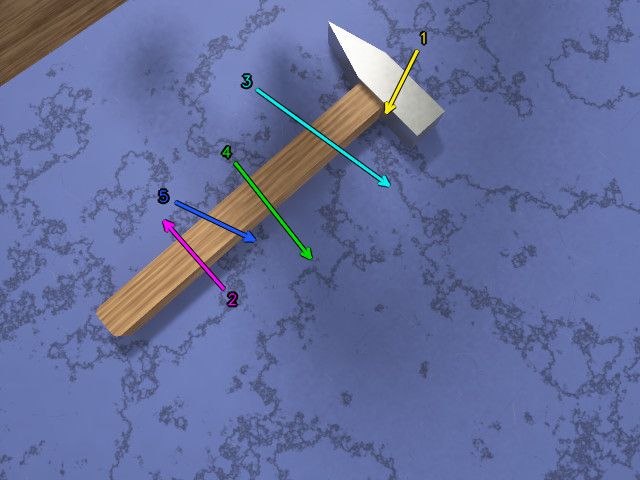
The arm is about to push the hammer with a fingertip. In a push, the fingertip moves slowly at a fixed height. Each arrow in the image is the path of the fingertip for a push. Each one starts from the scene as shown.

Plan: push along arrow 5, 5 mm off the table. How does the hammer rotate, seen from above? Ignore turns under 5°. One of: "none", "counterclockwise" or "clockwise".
counterclockwise

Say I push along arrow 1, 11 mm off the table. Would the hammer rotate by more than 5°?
Yes

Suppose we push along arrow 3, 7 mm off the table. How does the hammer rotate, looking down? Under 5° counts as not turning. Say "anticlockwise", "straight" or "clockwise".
anticlockwise

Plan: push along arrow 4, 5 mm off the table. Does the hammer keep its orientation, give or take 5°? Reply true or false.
false
